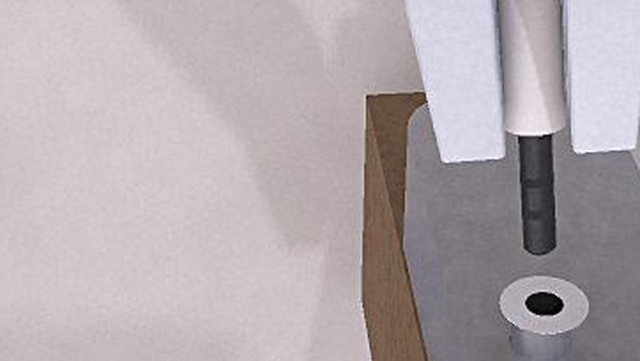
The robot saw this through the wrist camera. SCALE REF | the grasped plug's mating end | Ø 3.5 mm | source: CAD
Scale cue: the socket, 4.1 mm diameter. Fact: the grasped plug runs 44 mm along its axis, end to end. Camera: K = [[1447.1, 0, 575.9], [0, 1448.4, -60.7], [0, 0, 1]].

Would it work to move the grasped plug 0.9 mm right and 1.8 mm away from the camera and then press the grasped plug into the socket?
Not yet. That move goes the wrong way. Tilt the grasped plug's tail end 7 degrees right and 10 degrees towards the camera, pivoting on its tip. Shift the grasped plug 0.9 mm right and 1.8 mm towards the camera. Then guide it straight in.

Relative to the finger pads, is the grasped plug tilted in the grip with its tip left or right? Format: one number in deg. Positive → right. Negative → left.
-1

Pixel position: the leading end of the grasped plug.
(540,250)

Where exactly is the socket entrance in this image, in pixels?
(544,304)

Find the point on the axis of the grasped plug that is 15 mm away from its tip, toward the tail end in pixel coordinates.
(534,115)

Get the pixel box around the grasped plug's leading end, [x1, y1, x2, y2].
[528, 245, 551, 255]

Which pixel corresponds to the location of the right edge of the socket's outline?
(563,305)

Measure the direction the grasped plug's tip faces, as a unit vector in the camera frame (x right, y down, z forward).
[0.04, 0.97, 0.23]

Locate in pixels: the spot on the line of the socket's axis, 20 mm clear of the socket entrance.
(558,141)

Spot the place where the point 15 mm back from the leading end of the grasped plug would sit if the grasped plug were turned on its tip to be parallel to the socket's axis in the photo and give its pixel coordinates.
(550,127)

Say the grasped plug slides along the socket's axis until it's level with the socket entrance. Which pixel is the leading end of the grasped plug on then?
(536,292)

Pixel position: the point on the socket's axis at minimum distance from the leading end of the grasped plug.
(548,261)
